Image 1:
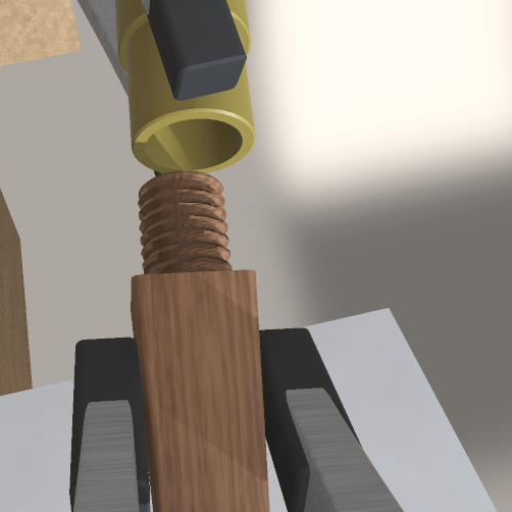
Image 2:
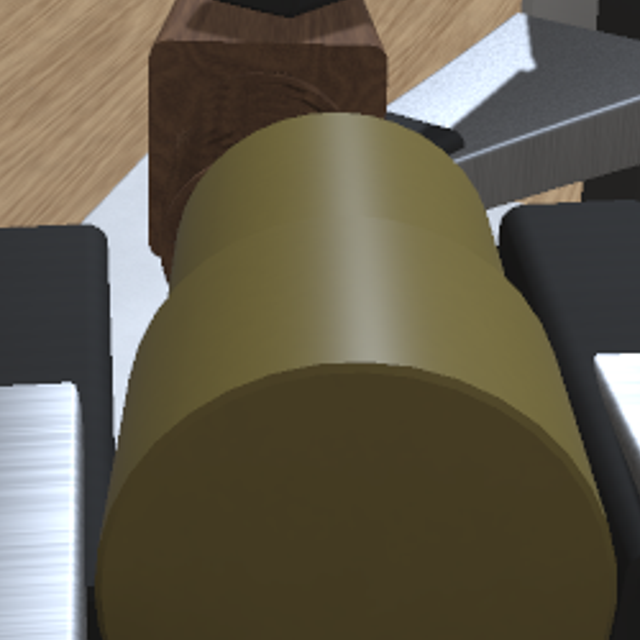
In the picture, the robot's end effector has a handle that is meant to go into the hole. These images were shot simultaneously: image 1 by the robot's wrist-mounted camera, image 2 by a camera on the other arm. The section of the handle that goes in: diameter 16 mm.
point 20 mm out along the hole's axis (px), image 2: (327, 154)
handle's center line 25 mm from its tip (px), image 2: (266, 132)
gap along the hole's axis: 6 mm
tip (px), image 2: (262, 253)
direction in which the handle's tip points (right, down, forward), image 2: [-0.02, 0.30, -0.95]
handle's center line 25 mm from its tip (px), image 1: (191, 321)
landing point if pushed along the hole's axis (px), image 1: (177, 161)
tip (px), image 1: (180, 190)
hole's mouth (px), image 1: (193, 146)
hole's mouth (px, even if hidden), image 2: (334, 259)
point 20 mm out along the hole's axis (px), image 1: (203, 249)

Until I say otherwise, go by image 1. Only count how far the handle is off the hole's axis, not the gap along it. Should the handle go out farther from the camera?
No

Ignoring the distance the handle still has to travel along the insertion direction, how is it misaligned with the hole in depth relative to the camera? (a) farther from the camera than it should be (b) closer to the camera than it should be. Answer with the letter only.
a
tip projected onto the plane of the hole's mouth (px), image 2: (261, 290)
